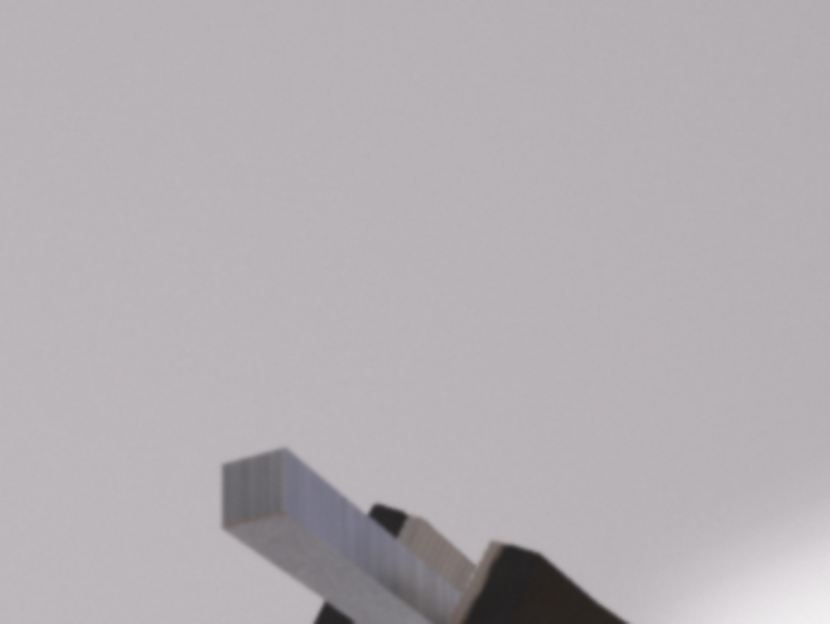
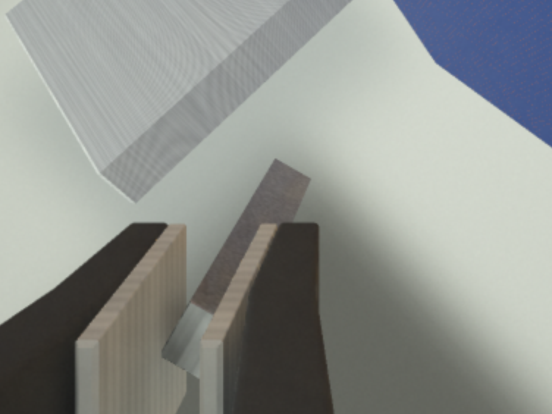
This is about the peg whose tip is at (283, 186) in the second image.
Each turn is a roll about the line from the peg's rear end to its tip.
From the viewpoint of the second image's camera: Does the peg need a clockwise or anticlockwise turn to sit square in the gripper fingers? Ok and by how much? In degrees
29.7 degrees anticlockwise
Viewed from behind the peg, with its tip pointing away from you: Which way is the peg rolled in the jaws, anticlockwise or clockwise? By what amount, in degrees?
29.7 degrees clockwise
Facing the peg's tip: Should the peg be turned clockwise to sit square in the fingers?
Yes
